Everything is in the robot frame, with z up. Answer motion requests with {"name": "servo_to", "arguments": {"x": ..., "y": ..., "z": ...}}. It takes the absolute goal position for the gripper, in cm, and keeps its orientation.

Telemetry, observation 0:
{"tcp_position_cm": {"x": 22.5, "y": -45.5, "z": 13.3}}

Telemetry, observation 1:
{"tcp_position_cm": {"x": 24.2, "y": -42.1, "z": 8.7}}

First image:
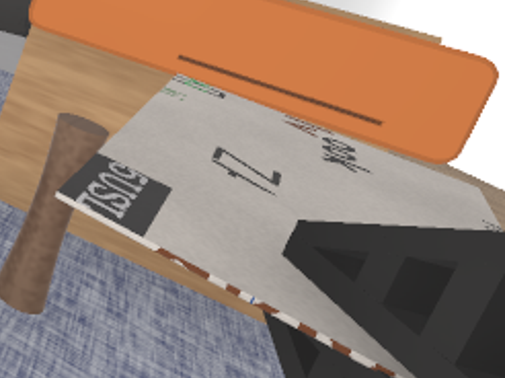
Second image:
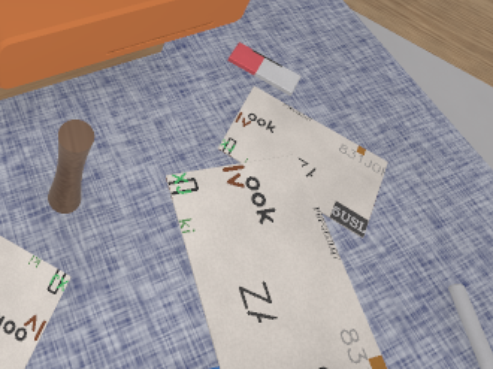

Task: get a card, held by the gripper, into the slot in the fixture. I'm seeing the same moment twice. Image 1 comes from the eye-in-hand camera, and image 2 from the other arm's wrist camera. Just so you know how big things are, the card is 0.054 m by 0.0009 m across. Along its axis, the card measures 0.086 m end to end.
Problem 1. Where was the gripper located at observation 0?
{"x": 22.5, "y": -45.5, "z": 13.3}

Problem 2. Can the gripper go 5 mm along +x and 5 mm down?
{"name": "servo_to", "arguments": {"x": 24.7, "y": -42.1, "z": 8.2}}
